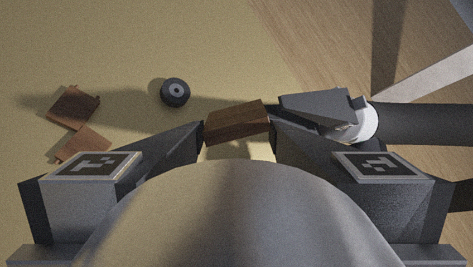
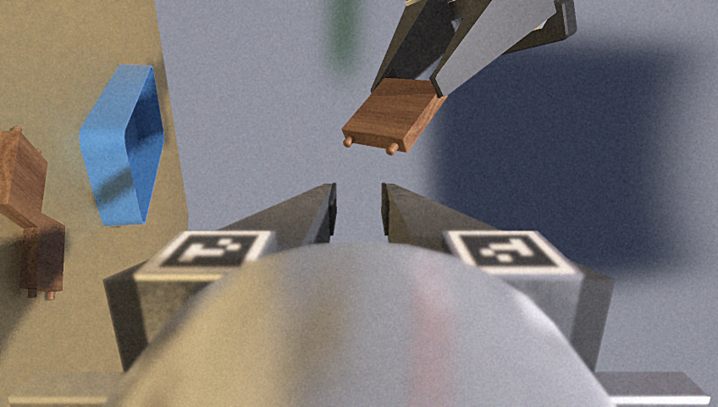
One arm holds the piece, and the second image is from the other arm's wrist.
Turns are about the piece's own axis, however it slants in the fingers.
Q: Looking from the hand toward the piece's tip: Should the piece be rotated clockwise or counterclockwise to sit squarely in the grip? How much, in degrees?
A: clockwise, 16°

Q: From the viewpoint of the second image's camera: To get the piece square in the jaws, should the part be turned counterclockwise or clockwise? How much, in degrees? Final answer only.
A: counterclockwise, 16°

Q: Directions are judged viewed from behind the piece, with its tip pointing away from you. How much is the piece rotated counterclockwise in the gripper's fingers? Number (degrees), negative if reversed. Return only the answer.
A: 16

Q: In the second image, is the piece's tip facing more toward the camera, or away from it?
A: toward
